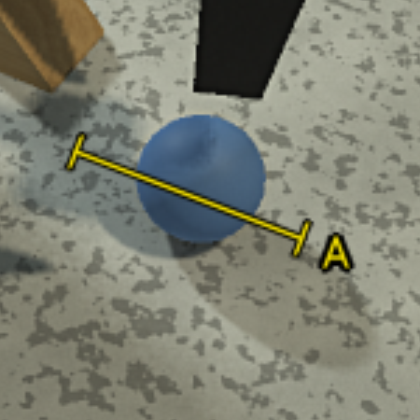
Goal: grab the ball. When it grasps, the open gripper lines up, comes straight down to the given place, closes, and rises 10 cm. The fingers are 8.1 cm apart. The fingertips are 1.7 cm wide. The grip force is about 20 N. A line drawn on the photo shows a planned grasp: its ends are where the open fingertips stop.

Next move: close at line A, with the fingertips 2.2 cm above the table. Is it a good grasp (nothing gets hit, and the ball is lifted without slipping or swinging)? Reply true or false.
true
